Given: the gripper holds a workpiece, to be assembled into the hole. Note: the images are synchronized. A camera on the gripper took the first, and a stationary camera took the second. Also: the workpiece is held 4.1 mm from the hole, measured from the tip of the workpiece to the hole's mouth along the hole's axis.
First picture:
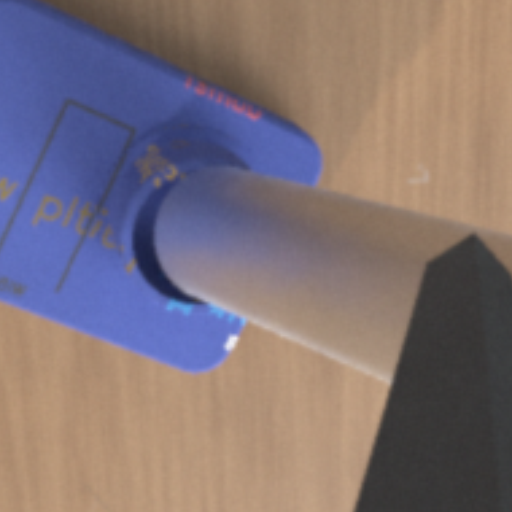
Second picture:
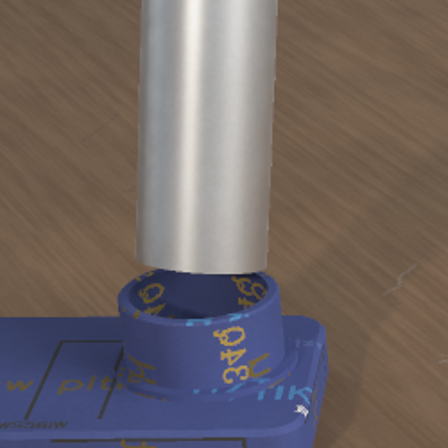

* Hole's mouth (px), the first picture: [202, 238]
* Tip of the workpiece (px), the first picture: [218, 233]
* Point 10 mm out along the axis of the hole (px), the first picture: [216, 258]
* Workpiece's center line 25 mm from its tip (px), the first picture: [287, 256]
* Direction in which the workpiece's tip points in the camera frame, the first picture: [-0.48, -0.22, 0.85]
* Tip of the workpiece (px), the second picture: [201, 262]
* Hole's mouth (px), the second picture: [198, 291]
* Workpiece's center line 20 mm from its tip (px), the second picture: [205, 138]
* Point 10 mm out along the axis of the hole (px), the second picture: [192, 233]
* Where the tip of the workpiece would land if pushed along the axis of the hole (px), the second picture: [204, 285]
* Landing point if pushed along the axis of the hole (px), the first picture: [212, 225]

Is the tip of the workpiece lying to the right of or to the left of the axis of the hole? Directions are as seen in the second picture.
Right

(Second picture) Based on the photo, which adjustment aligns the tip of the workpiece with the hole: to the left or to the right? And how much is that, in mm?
Left, 1.0 mm

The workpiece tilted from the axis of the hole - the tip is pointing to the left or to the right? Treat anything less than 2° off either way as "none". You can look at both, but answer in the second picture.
Left

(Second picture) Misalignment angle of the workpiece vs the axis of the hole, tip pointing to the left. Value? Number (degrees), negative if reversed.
8

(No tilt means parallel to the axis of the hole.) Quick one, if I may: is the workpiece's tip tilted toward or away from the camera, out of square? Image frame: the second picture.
Toward

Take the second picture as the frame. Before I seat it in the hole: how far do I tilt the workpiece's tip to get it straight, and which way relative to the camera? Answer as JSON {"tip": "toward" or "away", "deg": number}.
{"tip": "away", "deg": 12}

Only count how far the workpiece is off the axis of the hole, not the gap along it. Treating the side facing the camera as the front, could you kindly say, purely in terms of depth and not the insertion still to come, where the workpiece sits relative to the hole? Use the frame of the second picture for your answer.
Behind it

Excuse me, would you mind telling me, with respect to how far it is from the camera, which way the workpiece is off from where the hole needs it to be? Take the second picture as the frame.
Too far from the camera

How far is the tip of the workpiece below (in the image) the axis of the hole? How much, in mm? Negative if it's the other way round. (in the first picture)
-2.0

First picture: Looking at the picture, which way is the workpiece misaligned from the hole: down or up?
Up
